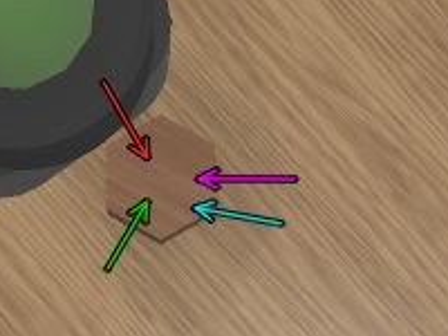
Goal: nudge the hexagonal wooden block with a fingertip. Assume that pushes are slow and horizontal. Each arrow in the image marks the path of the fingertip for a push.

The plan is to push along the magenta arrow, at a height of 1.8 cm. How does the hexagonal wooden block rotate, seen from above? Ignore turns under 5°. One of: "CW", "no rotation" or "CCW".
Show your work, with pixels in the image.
The push goes from (294, 179) to (199, 178).
In the image, it goes mostly left.
The center of mass is at (160, 180).
The push's line passes through the center of mass.
Pushing left, through the center of mass, slides it with almost no turn.
Answer: no rotation
